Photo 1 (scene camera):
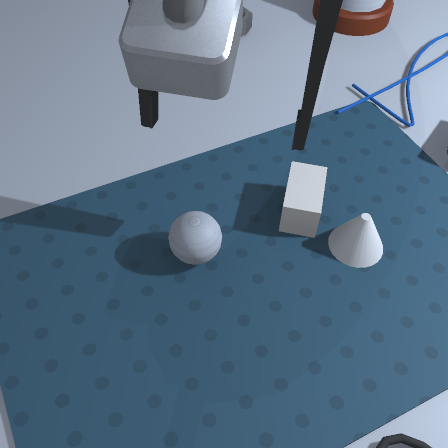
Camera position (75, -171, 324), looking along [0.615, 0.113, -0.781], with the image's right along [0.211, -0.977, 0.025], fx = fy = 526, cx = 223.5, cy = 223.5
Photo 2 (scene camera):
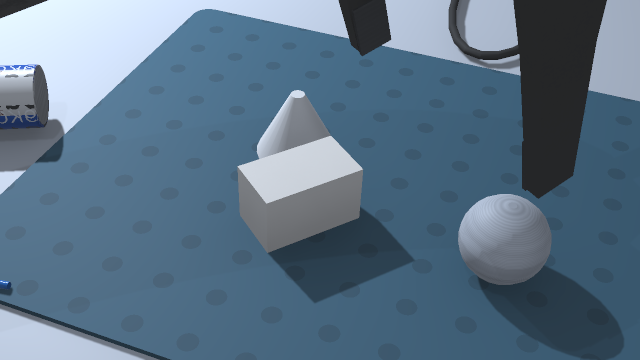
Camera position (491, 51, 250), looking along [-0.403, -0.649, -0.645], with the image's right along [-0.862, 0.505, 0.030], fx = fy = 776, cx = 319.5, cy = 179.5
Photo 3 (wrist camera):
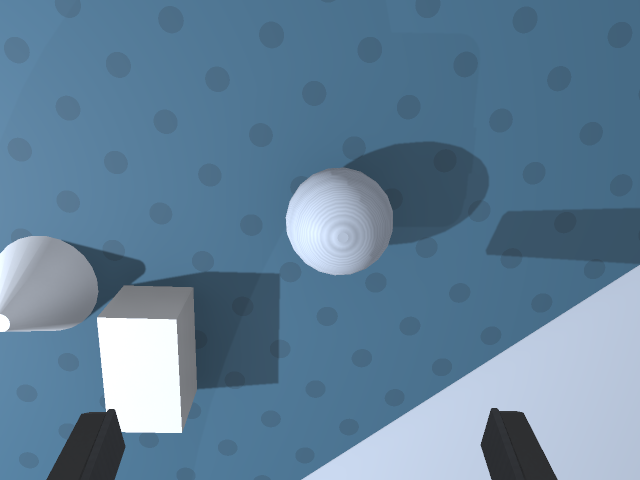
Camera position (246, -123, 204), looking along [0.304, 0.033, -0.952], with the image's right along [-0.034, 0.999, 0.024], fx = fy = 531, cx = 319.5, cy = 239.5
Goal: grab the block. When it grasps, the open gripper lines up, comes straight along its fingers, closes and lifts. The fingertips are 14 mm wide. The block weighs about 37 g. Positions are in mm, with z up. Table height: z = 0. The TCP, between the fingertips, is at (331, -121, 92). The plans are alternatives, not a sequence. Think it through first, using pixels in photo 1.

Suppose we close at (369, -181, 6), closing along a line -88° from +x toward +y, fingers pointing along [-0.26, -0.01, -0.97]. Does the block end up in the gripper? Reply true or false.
Open fingertips: (247, 187) and (359, 203)
Their height above the table: 6 mm
Way in: clear.
The fingers overlap it by 26 mm from their tips.
Width at the pads: 28 mm
Once gripped, the pads press on it head-on.
Weight: about 37 g
Center of mass: (303, 199)
The pads can hold that.
Answer: true

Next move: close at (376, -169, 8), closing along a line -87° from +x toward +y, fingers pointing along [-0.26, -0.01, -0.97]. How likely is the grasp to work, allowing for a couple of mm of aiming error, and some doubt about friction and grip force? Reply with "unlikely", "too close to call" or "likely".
Open fingertips: (235, 176) and (345, 192)
Their height above the table: 8 mm
Way in: clear.
The fingers overlap it by 22 mm from their tips.
Width at the pads: 29 mm
Once gripped, the pads press on it about 5° from head-on.
Weight: about 37 g
Center of mass: (303, 199)
The pads can hold that.
Answer: likely

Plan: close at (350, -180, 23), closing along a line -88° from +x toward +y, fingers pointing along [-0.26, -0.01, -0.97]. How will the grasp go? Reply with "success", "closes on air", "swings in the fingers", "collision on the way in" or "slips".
Open fingertips: (243, 189) and (362, 207)
Their height above the table: 23 mm
Way in: clear.
The fingers overlap it by 9 mm from their tips.
Width at the pads: 28 mm
Once gripped, the pads press on it head-on.
Weight: about 37 g
Center of mass: (303, 199)
The pads can hold that.
Answer: success

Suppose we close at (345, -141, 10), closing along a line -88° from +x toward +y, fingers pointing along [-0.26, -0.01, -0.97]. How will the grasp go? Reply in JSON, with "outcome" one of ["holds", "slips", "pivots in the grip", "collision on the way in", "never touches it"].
Open fingertips: (192, 196) and (306, 213)
Their height above the table: 10 mm
Way in: a finger hits the block at (312, 185).
Answer: {"outcome": "collision on the way in"}

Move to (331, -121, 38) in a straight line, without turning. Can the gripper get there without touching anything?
Path of the gripper's tip: (222, 134) to (221, 189)
Height above the table: 92 mm to 38 mm
Nothing is in the way.
Answer: Yes.
